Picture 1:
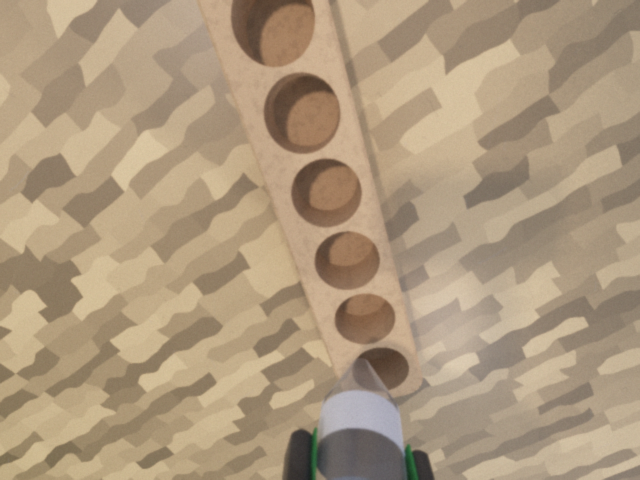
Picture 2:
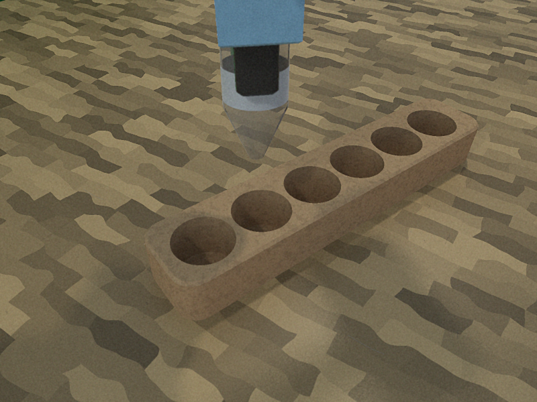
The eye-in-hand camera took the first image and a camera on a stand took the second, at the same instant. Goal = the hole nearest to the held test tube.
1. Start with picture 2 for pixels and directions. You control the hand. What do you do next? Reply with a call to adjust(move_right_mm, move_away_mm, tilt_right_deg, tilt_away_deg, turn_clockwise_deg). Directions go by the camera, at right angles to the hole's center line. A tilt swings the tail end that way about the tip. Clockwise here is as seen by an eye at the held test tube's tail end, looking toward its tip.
adjust(2.4, -3.9, 1, -6, 0)
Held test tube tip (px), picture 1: (360, 364)
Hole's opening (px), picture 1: (364, 319)
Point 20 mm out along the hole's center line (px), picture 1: (369, 347)
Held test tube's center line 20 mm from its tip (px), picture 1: (360, 403)
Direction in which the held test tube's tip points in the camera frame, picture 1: [0.12, -0.36, 0.93]
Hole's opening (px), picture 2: (261, 209)
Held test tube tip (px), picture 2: (256, 155)
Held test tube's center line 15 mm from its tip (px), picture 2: (255, 125)
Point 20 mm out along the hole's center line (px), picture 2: (261, 178)
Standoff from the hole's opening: 30 mm
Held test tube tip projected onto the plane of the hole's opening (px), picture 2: (256, 204)
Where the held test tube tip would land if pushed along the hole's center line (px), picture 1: (355, 321)
